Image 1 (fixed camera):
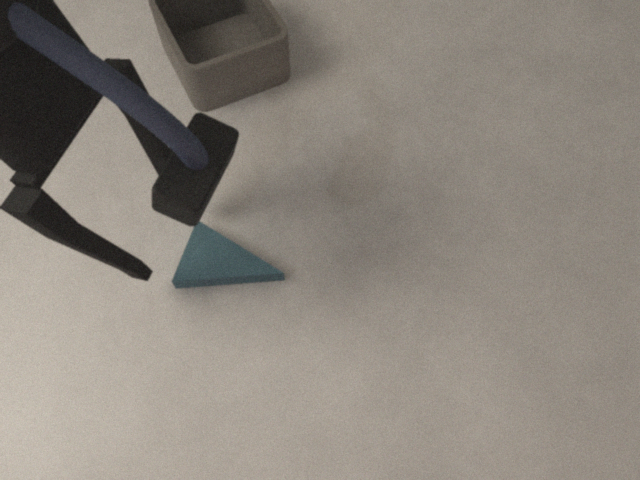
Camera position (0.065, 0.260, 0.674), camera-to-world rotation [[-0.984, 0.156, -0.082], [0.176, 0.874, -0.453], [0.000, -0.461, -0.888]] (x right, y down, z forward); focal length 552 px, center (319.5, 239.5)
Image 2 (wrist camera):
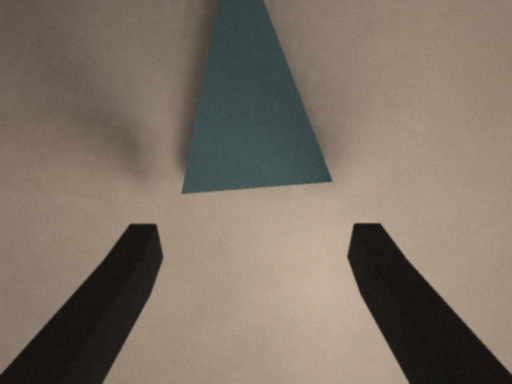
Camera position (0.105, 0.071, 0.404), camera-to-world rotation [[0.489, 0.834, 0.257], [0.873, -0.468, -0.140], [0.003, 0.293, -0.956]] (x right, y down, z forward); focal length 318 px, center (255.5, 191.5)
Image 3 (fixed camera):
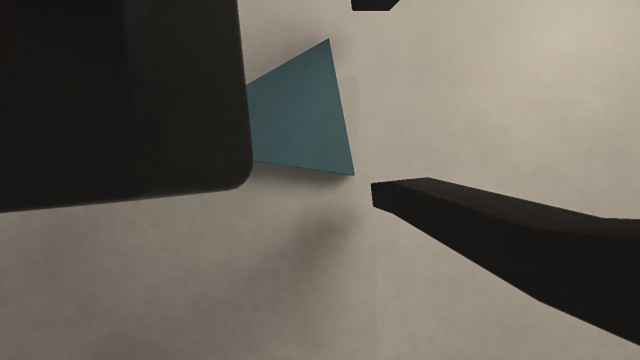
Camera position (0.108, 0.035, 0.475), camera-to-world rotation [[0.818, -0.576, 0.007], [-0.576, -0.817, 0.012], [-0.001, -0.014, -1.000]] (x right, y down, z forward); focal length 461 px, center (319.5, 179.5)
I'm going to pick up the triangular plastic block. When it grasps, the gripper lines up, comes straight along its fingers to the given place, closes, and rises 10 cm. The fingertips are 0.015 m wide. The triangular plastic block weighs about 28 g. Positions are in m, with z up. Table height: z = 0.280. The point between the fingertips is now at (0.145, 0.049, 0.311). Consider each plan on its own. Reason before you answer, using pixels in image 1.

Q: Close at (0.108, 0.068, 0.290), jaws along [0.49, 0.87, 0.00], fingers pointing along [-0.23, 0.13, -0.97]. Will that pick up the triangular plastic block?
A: Open fingertips: (203, 296) and (235, 228)
Their height above the table: 0.010 m
Way in: clear.
The fingers overlap it by 0.006 m from their tips.
Width at the pads: 0.040 m
Once gripped, the pads press on it about 20° from head-on.
Weight: about 28 g
Center of mass: (218, 261)
The pads can hold that.
Answer: Yes.

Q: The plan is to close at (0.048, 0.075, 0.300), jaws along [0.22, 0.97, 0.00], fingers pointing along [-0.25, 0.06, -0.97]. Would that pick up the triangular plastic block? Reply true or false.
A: Open fingertips: (295, 288) and (301, 215)
Their height above the table: 0.020 m
Way in: clear.
Between the pads: nothing. They close 0.014 m to the side of it.
Answer: false
